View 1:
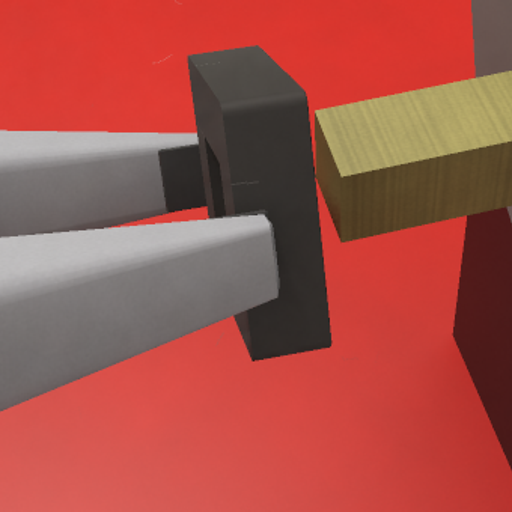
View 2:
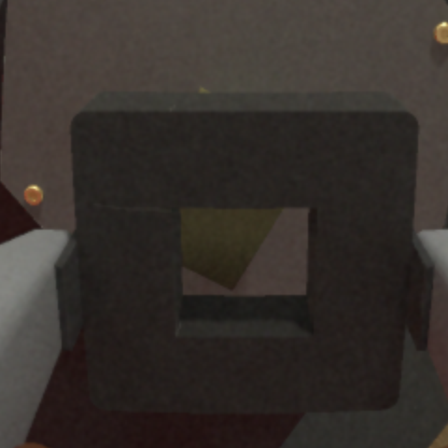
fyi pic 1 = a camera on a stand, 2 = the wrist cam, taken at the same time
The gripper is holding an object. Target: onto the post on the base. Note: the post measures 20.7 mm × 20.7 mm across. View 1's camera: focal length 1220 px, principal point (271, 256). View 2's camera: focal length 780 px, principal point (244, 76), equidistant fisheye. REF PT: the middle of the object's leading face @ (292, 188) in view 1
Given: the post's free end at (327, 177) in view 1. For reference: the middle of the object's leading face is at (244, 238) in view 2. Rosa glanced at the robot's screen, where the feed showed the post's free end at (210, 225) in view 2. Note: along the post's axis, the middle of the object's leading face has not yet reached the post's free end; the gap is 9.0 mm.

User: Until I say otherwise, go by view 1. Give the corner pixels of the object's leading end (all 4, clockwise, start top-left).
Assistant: (257, 43), (307, 91), (333, 351), (282, 262)
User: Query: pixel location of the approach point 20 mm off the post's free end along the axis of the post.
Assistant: (238, 196)
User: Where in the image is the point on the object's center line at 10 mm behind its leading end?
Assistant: (246, 195)
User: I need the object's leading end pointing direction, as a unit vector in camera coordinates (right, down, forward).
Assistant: [0.98, -0.16, 0.14]
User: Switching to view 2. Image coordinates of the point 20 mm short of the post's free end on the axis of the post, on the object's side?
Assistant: (207, 272)
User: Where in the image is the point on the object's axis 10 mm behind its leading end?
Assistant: (244, 260)
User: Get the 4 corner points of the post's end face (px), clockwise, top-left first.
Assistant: (187, 154), (285, 205), (232, 291), (137, 243)
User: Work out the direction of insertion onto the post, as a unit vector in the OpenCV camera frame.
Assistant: [-0.01, -0.21, 0.98]
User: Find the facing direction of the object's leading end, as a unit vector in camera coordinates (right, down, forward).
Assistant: [0.00, -0.16, 0.99]
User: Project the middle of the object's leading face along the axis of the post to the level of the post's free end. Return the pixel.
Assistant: (244, 219)
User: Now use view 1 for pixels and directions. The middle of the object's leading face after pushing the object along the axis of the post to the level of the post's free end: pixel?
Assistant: (334, 179)
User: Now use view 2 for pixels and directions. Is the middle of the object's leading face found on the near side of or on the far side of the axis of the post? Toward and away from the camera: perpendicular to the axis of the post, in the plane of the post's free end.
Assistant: Near side
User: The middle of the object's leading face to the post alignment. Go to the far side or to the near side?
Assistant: Far side
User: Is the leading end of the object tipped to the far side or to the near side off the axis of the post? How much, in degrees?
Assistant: 3° to the far side
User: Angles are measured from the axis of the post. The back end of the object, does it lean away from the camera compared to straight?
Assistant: No
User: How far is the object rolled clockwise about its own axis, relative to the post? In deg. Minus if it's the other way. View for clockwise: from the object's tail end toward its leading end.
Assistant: -29
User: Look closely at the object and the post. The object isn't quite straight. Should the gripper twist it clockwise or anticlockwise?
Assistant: clockwise
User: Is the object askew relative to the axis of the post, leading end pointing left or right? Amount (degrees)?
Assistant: 1° right
